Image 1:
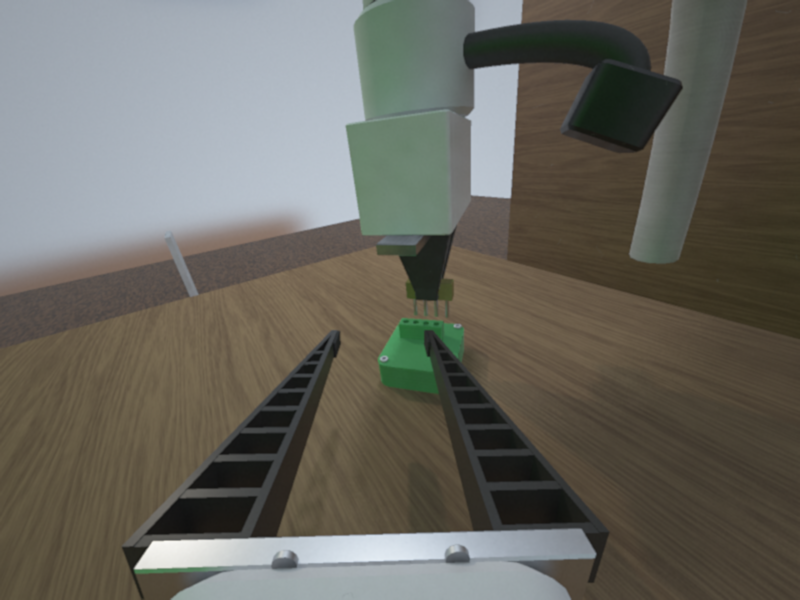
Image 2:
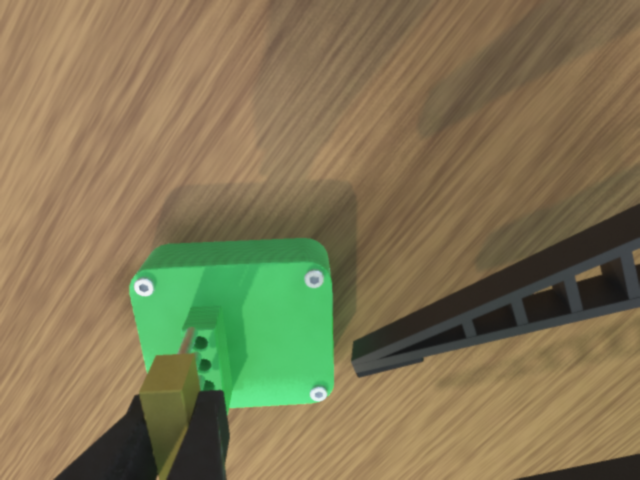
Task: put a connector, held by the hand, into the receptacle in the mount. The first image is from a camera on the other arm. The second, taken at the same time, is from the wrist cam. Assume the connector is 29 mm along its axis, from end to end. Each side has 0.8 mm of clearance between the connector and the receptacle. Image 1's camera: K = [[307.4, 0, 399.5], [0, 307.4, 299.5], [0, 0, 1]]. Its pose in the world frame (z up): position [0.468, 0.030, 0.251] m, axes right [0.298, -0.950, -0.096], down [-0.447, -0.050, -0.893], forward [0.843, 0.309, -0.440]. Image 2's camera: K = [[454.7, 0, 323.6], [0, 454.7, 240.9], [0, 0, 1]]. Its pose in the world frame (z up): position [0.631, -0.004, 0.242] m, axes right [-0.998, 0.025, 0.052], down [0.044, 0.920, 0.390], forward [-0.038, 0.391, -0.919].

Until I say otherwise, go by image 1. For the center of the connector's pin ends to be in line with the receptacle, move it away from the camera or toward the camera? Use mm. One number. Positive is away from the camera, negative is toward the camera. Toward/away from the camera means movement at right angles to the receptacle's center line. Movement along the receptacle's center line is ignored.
3
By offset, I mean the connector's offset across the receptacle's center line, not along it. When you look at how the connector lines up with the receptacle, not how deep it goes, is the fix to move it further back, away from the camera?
Yes
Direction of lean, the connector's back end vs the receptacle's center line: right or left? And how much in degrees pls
0.0°
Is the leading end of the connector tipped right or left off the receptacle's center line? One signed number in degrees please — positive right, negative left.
0.0
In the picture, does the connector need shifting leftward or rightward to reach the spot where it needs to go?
It needs shifting leftward.
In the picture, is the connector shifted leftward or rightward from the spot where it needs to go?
It's shifted rightward.
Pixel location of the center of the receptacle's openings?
[420, 322]
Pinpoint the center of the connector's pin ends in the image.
[431, 315]
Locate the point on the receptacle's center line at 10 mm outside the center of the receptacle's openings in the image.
[420, 310]
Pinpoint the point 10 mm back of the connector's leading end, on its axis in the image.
[430, 303]
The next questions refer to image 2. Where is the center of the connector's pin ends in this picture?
[198, 367]
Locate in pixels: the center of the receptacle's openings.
[205, 376]
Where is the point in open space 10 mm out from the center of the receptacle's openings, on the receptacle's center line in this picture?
[198, 400]
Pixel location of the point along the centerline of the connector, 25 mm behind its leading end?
[176, 437]
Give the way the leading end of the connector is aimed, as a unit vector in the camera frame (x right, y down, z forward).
[-0.05, -0.39, 0.92]
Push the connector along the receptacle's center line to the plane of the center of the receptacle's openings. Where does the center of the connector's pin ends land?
[202, 353]
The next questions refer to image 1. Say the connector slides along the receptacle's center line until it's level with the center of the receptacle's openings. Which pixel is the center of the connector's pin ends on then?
[431, 323]
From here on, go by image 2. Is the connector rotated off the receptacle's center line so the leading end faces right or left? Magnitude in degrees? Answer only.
0.0°
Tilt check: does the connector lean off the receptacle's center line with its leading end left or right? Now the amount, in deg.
0.0°
